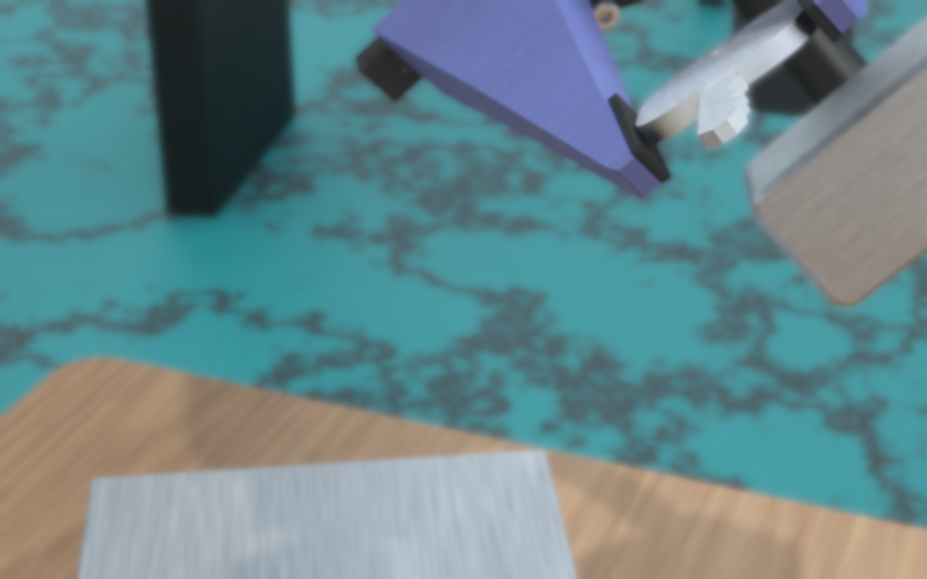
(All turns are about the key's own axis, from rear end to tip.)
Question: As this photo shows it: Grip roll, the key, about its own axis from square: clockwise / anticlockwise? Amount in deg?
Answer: Clockwise, 5 degrees
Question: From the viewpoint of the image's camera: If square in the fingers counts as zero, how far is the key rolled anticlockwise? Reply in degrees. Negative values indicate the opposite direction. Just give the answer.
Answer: -5
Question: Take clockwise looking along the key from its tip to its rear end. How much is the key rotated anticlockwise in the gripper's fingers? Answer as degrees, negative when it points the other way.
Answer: -5
